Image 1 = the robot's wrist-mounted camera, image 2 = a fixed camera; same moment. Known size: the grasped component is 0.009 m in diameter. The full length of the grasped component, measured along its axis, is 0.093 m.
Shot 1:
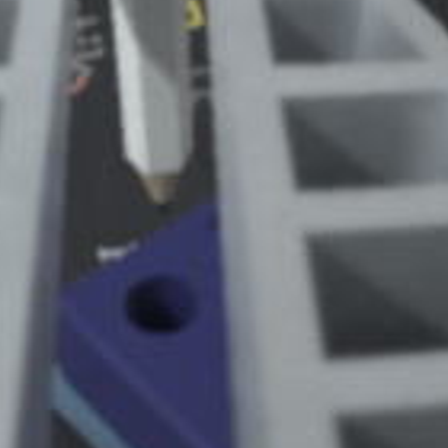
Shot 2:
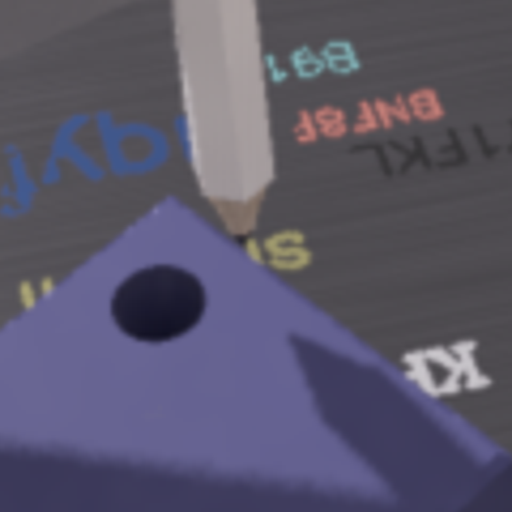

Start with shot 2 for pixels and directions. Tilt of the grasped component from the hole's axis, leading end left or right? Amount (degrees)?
0°

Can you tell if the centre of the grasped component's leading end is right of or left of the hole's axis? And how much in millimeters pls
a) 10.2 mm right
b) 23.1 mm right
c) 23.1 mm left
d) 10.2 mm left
a

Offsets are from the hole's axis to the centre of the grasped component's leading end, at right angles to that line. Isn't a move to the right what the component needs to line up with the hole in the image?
No
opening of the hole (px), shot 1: (161, 304)
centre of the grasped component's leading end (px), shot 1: (163, 210)
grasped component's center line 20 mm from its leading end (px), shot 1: (157, 108)
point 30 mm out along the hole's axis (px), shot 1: (151, 159)
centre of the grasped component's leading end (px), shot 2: (243, 243)
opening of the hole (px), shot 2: (158, 303)
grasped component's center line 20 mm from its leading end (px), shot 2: (227, 119)
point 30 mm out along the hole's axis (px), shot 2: (129, 121)
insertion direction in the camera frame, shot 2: [0.07, 0.78, 0.62]
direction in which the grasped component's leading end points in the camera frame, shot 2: [0.07, 0.78, 0.62]
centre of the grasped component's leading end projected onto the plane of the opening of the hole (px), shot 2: (249, 295)
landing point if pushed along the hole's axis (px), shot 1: (166, 250)
